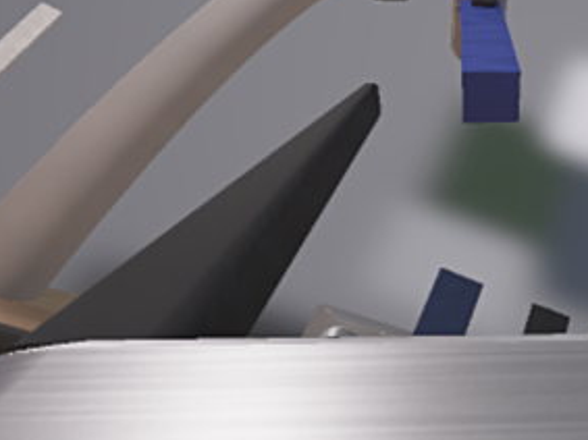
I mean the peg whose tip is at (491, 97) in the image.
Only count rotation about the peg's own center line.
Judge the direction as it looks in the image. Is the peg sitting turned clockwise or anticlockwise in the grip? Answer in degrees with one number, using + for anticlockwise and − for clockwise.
+4
